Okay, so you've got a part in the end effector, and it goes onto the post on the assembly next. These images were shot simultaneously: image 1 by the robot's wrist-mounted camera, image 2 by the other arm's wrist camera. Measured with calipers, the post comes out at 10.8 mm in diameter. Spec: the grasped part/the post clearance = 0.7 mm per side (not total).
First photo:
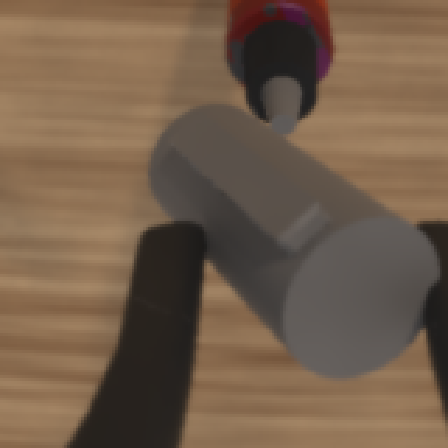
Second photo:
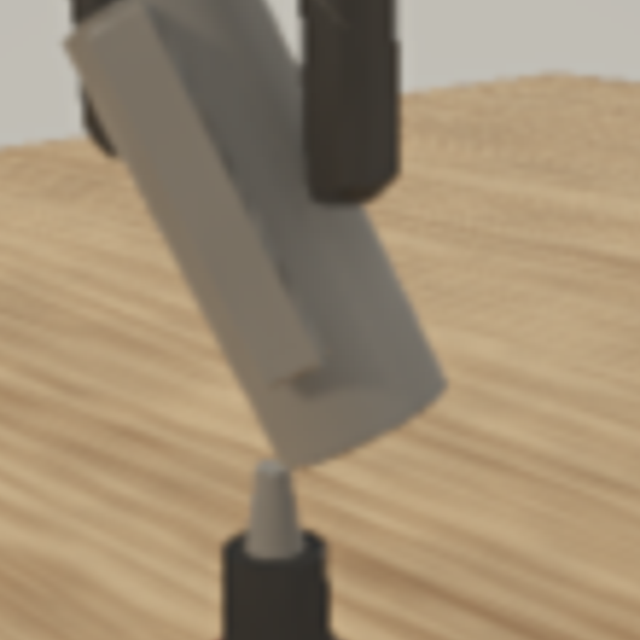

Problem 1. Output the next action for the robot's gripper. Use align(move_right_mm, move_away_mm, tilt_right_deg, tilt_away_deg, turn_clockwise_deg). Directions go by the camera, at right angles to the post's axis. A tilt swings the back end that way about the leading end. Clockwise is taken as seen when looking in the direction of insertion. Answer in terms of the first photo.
align(8.9, -2.6, -23, 14, 0)
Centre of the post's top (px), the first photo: (283, 125)
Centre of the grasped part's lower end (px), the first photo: (210, 165)
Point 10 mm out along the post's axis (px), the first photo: (285, 170)
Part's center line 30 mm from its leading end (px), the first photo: (324, 266)
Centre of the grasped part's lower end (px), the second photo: (365, 425)
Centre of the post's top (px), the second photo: (272, 466)
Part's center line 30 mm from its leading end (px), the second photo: (198, 90)
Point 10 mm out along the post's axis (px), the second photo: (269, 357)
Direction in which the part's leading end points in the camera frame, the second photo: [0.44, 0.86, 0.26]
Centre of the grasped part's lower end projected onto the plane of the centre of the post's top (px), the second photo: (364, 485)
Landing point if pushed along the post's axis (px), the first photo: (212, 141)
